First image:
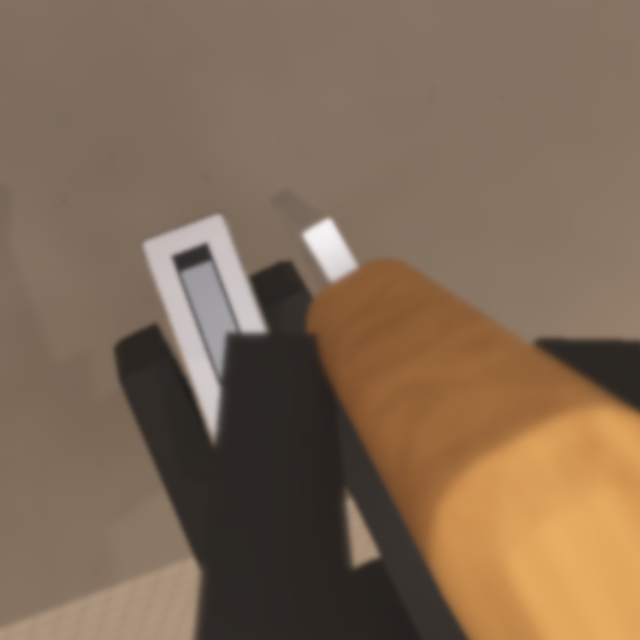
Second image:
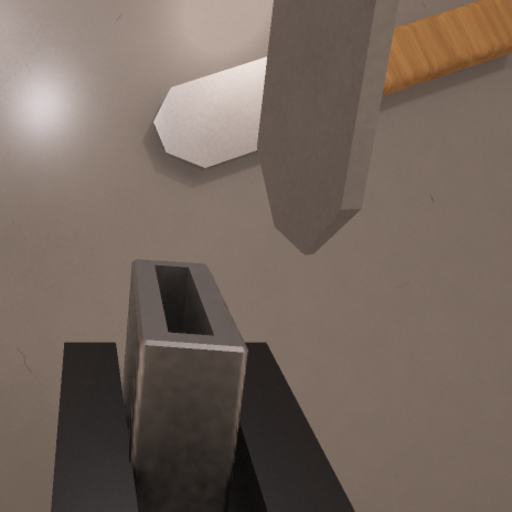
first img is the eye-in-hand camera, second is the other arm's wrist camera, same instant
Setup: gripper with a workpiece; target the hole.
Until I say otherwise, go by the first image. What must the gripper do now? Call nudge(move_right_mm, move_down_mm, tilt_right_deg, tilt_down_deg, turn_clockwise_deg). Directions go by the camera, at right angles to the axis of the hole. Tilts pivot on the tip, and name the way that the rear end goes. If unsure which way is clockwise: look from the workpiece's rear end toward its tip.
nudge(-10.8, 8.0, -1, -9, 10)
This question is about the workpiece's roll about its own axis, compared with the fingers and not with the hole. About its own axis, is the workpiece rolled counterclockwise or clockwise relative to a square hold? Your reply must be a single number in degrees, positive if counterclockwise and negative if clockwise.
32
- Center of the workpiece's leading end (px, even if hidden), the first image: (328, 283)
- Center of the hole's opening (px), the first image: (229, 356)
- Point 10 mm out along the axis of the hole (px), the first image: (229, 357)
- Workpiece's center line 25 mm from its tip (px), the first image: (353, 313)
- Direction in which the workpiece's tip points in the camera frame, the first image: [0.01, -0.03, 1.00]
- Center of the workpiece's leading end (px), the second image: (292, 239)
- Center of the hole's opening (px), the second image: (179, 294)
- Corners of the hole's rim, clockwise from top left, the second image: (154, 265), (188, 267), (214, 335), (168, 332)
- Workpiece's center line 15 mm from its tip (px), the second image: (311, 112)
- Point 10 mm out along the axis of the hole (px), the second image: (188, 210)
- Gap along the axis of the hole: 6.6 mm
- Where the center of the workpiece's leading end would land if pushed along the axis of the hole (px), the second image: (285, 293)
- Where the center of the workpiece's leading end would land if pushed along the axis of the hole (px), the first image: (324, 286)
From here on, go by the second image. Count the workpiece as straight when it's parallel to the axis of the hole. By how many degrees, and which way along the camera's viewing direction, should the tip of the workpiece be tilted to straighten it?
9° toward the camera
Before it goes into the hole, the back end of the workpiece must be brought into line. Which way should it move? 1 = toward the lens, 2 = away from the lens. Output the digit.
2
